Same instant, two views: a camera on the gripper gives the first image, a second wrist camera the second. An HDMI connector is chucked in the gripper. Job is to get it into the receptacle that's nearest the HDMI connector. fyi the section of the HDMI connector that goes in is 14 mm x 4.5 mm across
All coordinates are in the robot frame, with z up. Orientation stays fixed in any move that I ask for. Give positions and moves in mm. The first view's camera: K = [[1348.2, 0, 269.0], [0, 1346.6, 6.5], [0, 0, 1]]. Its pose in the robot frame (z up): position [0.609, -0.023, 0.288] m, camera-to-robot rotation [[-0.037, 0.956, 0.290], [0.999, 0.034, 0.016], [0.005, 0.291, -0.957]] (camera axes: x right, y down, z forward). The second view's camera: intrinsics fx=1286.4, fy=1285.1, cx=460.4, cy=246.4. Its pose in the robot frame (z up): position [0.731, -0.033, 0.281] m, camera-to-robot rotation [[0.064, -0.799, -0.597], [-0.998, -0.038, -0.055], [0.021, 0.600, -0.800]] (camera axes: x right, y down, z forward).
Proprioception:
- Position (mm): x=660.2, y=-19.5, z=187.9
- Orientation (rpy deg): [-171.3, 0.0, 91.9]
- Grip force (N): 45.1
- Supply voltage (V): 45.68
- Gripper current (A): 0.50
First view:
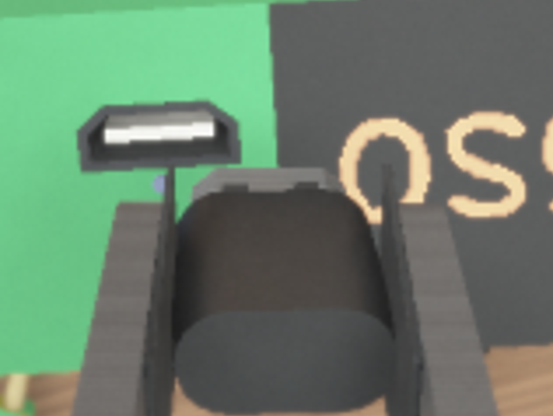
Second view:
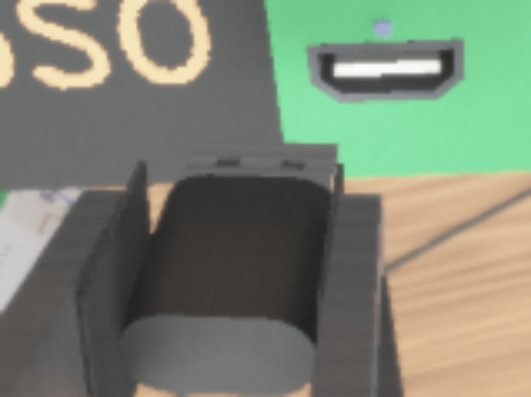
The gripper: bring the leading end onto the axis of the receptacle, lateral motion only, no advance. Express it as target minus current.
x=1.6, y=-11.2, z=0.0

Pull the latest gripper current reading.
0.50 A
